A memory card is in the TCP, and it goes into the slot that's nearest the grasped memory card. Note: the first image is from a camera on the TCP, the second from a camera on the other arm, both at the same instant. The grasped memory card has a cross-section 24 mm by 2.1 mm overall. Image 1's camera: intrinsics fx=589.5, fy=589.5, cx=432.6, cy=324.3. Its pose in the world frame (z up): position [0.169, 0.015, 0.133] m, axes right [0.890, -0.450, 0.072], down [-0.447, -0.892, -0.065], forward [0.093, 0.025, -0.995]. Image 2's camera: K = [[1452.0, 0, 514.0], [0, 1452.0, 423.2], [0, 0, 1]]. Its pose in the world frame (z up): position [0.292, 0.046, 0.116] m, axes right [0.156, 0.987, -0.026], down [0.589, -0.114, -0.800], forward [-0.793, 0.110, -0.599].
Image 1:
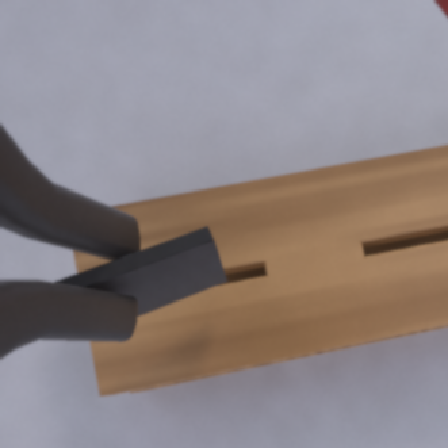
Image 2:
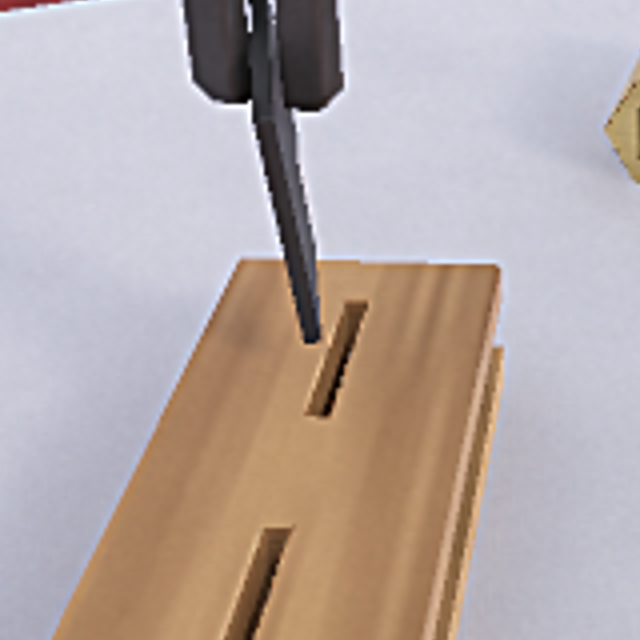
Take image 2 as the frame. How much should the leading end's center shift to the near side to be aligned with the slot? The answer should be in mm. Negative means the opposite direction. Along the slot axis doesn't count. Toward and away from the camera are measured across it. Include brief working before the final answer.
Image 2: leading end at (308, 274), slot at (337, 354)
Image 1: leading end at (159, 302), slot at (200, 281)
Let g be the gap along the axis, d the offset away from image 2's camera, and s the offset to the right in image 2
s ≈ -2.2 mm
In image 2 it looks 10.0 mm out along the axis: 0.83 g + 0.55 d = 10.0
In image 1 it looks 6.3 mm across the axis (down is positive): 0.78 d - 0.63 s = 6.3
Solving: g = 7.9 mm, d = 6.3 mm
Answer: +6.3
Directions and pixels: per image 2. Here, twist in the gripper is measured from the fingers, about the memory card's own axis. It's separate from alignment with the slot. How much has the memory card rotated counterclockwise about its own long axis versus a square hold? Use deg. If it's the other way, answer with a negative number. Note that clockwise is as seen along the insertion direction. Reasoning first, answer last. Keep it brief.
Across its leading end, its midline runs from (300, 275) to (317, 273)
Square in the fingers, that would run from (300, 272) to (316, 275)
So it's rolled about 26° counterclockwise
Answer: +26
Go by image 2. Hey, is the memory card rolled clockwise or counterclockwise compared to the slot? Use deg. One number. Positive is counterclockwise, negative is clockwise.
+13
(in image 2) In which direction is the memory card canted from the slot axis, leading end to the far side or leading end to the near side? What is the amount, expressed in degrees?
Far side, 12°
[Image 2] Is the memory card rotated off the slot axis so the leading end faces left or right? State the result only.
Right
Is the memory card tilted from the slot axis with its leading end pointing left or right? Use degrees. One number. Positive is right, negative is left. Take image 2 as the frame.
+4
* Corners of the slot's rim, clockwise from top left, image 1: (133, 286), (263, 261), (266, 275), (136, 301)
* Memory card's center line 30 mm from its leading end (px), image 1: (121, 269)
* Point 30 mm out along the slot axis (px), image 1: (132, 251)
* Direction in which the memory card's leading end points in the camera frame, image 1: [-0.28, 0.10, 0.95]
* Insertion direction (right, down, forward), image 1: [-0.07, 0.06, 1.00]
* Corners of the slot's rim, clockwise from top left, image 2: (345, 299), (367, 300), (328, 415), (303, 414)
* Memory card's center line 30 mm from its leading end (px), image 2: (263, 66)
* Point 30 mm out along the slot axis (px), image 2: (310, 125)
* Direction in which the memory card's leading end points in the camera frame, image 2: [0.05, 0.65, 0.75]
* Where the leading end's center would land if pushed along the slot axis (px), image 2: (315, 328)
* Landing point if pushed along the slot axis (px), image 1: (175, 306)
